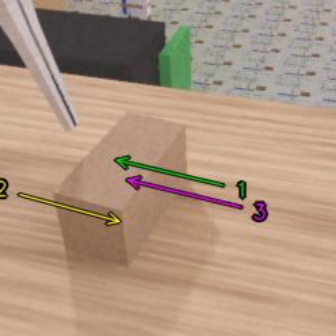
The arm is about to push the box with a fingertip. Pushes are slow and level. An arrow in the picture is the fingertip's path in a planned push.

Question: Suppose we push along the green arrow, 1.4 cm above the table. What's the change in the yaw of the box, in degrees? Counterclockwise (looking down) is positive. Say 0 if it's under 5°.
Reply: 54

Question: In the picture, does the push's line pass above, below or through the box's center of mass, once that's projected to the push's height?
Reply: Above it

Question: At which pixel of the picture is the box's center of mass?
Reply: (127, 184)

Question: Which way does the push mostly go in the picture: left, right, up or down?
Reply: left

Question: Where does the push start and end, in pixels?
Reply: From (223, 185) to (116, 160)
